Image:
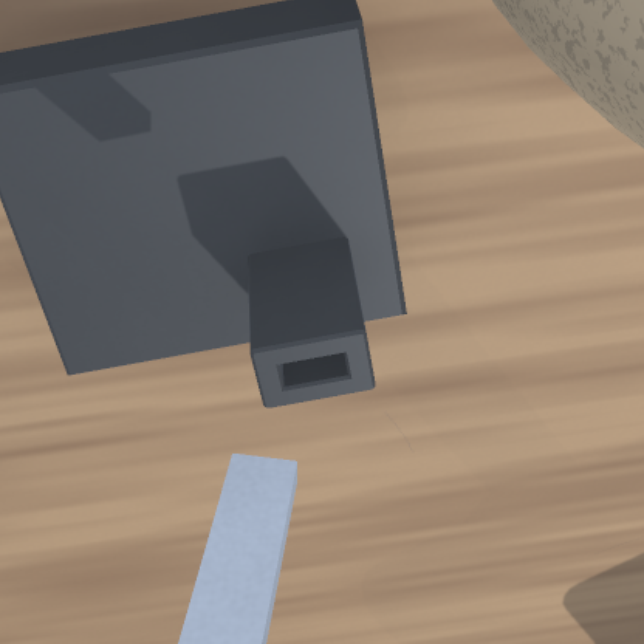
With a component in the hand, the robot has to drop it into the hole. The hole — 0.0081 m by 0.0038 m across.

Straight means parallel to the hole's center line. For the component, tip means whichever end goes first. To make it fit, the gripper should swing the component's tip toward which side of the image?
Left
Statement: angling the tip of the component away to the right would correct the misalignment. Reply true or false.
false
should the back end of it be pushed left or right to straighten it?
right
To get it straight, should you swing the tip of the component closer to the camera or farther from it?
closer
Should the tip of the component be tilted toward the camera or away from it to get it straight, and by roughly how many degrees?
Toward the camera, 5°
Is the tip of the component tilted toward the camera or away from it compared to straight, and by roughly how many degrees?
Away from the camera, 5°
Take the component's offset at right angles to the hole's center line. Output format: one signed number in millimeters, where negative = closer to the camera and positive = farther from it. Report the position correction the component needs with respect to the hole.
0.8
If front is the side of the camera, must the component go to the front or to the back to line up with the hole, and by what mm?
To the back, 0.8 mm.
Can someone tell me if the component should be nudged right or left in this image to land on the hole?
It should be nudged right.
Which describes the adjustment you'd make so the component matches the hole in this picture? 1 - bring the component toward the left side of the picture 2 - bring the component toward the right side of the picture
2
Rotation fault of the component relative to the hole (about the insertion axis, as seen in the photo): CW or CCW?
CW
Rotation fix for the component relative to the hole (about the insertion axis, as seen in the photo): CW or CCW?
CCW
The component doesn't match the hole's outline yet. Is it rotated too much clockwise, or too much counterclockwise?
It's rotated too much clockwise.
